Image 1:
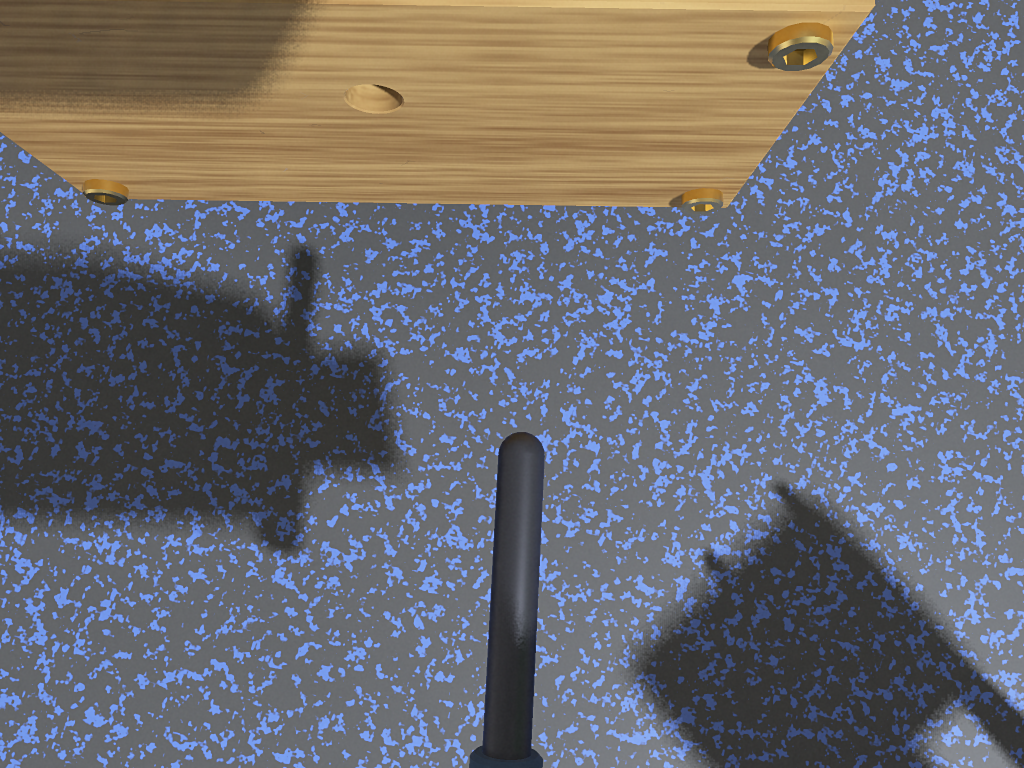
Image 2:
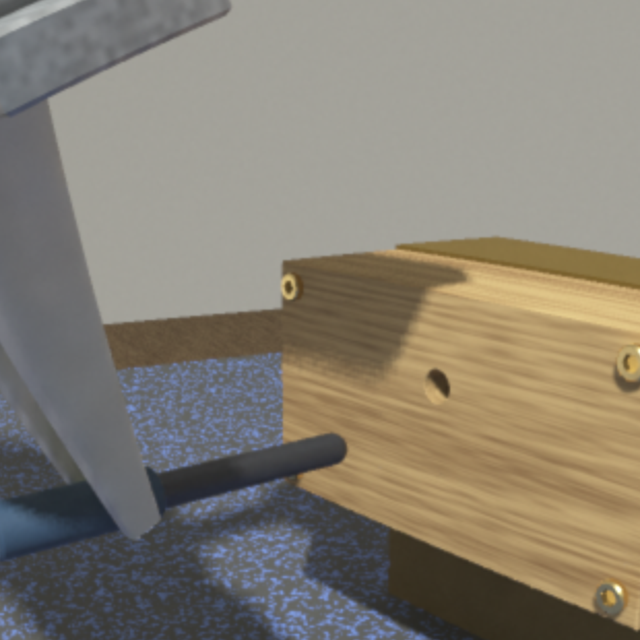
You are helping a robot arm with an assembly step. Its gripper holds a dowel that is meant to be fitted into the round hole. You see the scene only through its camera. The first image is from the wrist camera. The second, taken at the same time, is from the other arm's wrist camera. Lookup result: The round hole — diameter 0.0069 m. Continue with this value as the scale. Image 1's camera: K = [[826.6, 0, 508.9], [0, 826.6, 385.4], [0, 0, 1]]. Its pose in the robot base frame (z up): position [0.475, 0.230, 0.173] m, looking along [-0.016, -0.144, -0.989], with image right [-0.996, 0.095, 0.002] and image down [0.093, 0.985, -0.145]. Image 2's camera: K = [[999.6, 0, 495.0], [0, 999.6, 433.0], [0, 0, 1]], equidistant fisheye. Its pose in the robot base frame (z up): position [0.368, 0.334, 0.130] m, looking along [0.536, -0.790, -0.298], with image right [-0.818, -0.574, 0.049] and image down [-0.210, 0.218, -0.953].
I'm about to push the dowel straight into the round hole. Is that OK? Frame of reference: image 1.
Not yet. Tilt the dowel's tail end 2 degrees to the right, pivoting on its tip. Shift the dowel 18 mm to the left and 2 mm further from the camera. Then push it straight in.
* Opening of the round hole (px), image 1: (373, 99)
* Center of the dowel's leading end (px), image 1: (522, 432)
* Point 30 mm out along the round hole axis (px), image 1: (364, 341)
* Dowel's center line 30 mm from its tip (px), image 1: (508, 707)
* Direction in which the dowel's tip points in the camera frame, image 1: [0.05, -0.99, 0.15]
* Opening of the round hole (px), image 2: (436, 386)
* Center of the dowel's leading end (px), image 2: (343, 446)
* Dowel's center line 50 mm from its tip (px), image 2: (56, 517)
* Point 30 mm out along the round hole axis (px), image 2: (321, 413)
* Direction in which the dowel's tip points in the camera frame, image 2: [0.69, -0.18, 0.70]
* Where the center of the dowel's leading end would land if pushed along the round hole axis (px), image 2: (506, 403)
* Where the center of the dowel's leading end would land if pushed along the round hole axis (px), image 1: (526, 99)
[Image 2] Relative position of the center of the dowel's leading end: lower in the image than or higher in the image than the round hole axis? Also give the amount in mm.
Lower, 6 mm
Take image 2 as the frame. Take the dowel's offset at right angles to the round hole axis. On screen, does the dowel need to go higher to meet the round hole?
Yes
